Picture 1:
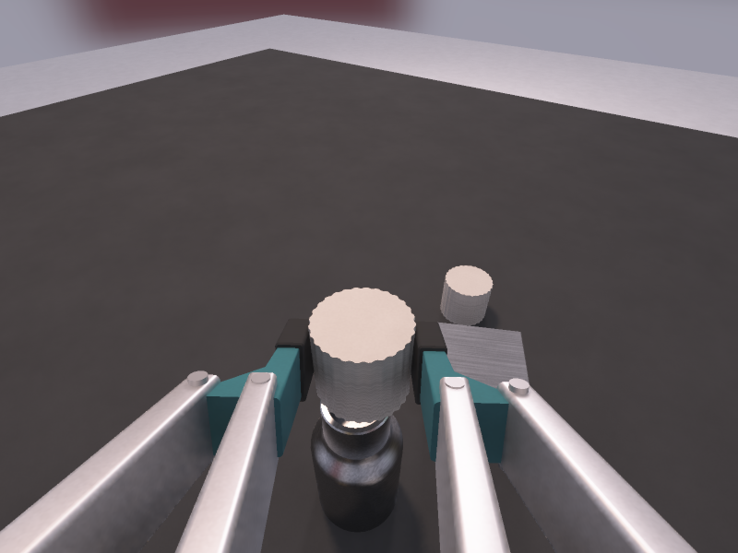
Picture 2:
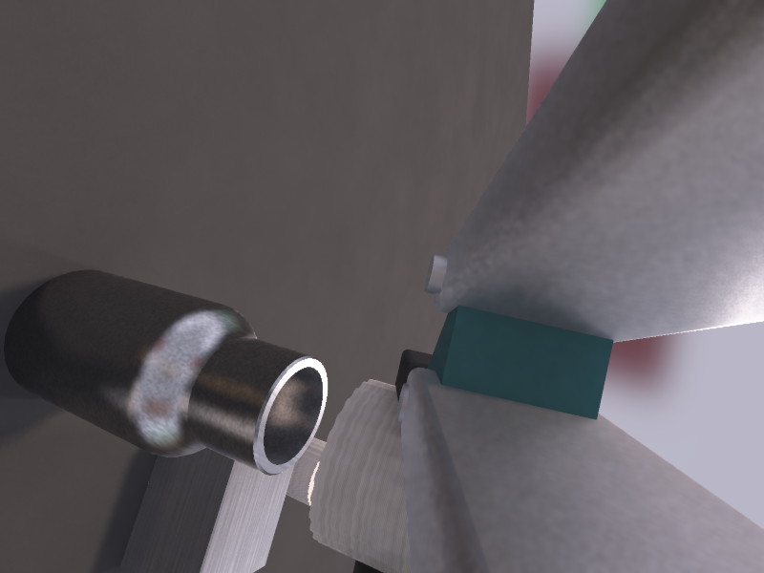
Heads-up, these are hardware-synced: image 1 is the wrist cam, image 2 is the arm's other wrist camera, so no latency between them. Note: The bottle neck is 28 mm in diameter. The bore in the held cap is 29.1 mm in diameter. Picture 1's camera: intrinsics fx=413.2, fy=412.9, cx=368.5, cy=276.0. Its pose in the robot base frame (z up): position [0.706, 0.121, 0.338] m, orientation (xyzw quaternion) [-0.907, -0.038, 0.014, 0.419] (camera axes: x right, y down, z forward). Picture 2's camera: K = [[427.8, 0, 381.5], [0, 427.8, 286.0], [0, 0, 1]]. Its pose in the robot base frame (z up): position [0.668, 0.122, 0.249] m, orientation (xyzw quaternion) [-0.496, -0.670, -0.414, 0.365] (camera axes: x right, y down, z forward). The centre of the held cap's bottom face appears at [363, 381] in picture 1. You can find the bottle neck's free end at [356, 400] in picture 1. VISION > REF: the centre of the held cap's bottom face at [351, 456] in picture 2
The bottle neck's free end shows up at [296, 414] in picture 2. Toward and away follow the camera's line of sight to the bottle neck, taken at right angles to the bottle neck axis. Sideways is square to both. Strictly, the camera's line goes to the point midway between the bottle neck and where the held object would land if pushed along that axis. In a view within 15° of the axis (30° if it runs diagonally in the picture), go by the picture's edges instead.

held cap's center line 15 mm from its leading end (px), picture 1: [362, 352]
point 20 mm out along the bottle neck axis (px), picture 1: [355, 368]
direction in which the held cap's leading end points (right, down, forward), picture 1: [0.00, 0.79, 0.62]
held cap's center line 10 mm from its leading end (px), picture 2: [395, 472]
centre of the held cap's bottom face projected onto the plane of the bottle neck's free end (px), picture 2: [285, 429]
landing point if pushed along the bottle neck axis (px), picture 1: [363, 408]
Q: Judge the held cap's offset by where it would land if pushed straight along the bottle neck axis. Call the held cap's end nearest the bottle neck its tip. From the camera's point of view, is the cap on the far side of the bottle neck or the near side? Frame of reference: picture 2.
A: The near side
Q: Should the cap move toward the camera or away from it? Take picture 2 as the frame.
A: away
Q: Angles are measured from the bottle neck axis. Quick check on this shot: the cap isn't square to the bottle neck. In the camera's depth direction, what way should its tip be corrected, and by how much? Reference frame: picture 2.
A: Away from the camera, 2.1°
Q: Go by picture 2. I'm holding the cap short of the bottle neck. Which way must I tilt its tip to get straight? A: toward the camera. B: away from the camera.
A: B
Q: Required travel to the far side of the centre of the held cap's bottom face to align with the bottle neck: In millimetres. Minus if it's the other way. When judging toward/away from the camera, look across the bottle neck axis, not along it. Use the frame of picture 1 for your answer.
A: 3.6
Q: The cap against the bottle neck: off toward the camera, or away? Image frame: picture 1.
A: toward the camera
